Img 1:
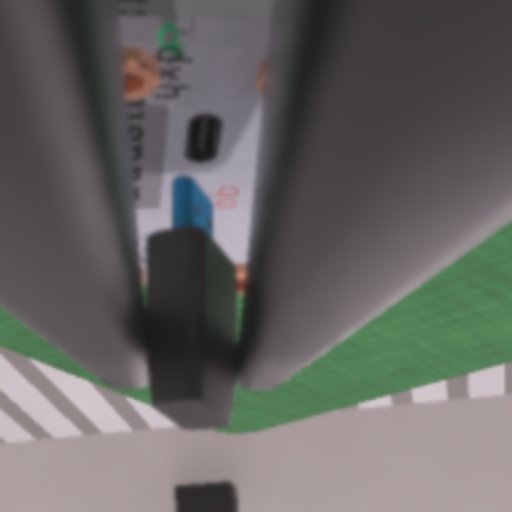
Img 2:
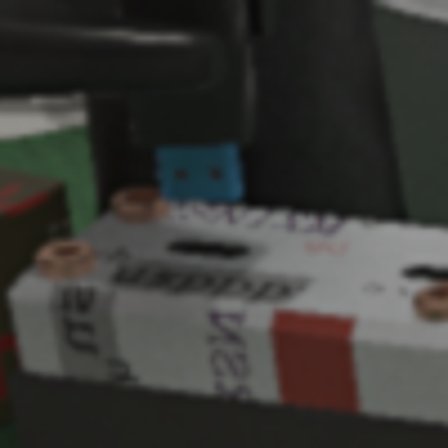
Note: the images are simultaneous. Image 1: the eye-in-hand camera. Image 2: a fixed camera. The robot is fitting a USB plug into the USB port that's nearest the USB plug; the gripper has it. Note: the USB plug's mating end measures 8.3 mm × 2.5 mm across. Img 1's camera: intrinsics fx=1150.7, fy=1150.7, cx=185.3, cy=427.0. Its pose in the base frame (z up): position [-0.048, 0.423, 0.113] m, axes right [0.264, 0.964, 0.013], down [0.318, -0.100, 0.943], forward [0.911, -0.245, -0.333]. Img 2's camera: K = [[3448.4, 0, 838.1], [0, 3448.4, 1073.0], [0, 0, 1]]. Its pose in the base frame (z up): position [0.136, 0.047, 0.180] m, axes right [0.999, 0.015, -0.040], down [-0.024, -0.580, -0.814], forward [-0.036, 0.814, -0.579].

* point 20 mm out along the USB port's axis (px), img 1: (206, 304)
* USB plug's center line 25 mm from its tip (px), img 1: (192, 411)
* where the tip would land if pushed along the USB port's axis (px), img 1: (192, 143)
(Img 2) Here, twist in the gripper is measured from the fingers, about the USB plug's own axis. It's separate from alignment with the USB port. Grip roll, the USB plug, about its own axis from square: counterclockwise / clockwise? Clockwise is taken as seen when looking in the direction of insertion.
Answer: counterclockwise
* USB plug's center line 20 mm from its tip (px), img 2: (182, 13)
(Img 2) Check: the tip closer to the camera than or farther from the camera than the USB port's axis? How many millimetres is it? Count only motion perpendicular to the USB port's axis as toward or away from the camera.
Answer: closer, 1.4 mm
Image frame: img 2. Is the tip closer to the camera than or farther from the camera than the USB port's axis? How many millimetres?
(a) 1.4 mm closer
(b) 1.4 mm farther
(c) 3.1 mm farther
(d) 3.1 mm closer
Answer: a
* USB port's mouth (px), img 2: (208, 249)
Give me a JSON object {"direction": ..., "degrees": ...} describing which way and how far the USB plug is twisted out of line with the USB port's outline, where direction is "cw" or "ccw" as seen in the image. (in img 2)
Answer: {"direction": "ccw", "degrees": 25}
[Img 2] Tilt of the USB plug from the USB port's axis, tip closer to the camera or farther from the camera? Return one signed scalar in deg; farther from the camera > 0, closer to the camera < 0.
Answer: +3
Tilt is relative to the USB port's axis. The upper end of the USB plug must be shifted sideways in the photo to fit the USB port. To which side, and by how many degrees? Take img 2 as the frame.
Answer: Left, 2°
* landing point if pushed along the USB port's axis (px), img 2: (210, 254)
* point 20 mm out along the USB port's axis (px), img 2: (180, 65)
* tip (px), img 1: (193, 191)
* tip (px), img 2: (202, 199)
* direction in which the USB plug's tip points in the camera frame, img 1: [0.01, -0.96, 0.28]
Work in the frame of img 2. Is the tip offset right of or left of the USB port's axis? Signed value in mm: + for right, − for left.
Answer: +0.2
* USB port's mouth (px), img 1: (203, 139)
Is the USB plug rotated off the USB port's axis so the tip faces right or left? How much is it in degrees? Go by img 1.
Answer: right, 1°
